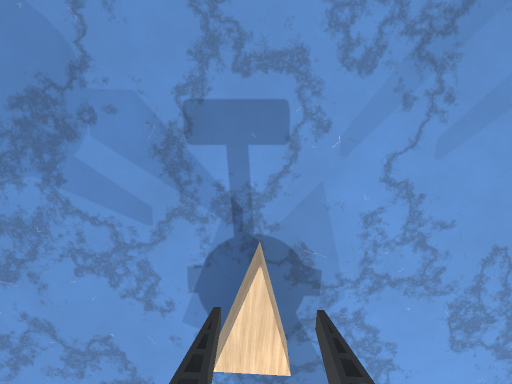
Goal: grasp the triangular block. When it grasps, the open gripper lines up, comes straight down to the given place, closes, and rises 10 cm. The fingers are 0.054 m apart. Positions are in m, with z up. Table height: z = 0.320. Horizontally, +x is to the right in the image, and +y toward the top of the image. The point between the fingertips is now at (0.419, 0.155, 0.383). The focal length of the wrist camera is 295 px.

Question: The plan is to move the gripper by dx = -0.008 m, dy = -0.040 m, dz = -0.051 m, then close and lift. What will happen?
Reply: It's held firmly, and lifts cleanly.

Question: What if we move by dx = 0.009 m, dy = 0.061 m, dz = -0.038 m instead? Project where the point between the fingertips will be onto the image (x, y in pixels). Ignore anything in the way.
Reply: (282, 195)

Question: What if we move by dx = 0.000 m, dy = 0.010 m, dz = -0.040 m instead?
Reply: (266, 266)
